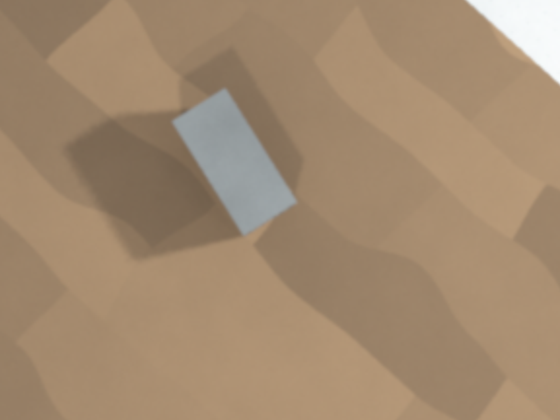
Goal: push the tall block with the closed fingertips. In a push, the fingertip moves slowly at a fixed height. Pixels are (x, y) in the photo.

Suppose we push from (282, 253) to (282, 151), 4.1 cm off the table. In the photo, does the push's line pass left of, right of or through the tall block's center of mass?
Right of it

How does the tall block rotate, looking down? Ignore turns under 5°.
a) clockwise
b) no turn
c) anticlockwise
c
